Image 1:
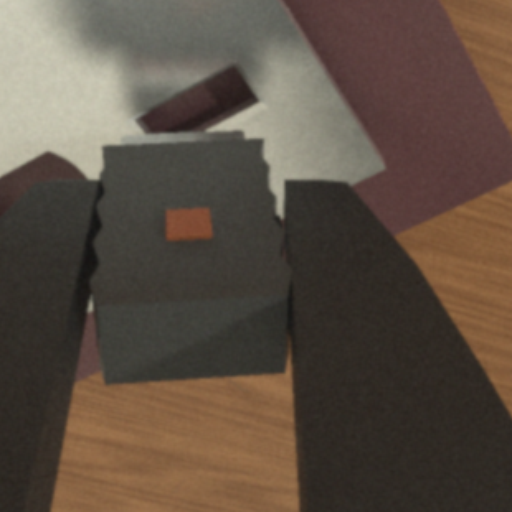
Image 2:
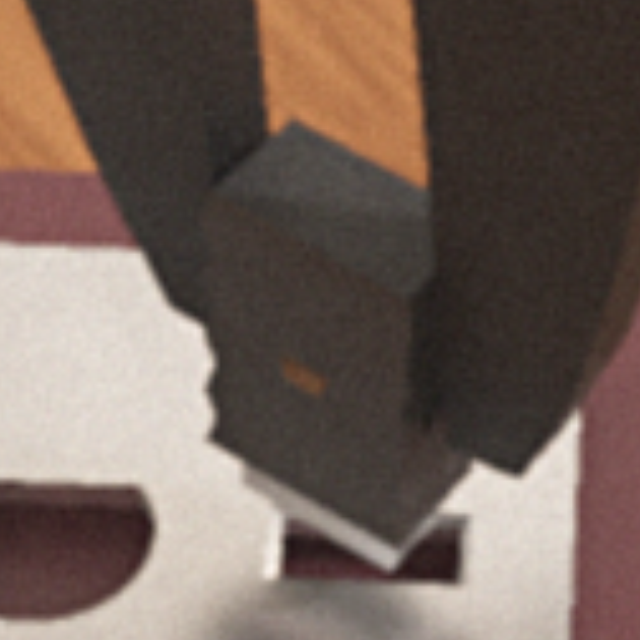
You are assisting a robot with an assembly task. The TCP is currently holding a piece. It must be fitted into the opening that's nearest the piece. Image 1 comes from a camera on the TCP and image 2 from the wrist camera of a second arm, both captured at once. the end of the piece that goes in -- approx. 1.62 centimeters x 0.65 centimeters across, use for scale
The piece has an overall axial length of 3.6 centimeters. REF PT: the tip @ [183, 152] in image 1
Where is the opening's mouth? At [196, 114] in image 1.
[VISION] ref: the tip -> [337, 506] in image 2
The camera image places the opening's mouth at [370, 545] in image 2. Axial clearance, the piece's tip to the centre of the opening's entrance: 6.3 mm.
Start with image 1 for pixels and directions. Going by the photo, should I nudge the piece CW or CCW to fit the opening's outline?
Nudge it 31° CCW.
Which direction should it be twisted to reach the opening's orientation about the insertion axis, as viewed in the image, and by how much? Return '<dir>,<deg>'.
counterclockwise,31
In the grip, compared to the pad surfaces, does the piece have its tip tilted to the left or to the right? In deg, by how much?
left, 5 degrees
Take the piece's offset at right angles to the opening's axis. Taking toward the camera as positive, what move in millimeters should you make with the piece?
2.3 mm
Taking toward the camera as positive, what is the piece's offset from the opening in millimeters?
-2.3 mm
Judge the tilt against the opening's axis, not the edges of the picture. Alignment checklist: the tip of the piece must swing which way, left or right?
right
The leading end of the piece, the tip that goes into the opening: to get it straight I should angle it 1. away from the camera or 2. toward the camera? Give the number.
2
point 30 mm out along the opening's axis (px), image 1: [192, 256]
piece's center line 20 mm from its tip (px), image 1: [188, 244]
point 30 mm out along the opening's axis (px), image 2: [357, 307]
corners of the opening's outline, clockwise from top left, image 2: [281, 512], [463, 520], [459, 579], [275, 571]
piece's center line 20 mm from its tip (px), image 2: [343, 347]
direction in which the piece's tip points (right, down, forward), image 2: [-0.11, 0.52, 0.85]
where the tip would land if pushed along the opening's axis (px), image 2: [340, 552]
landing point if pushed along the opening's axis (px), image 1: [184, 127]
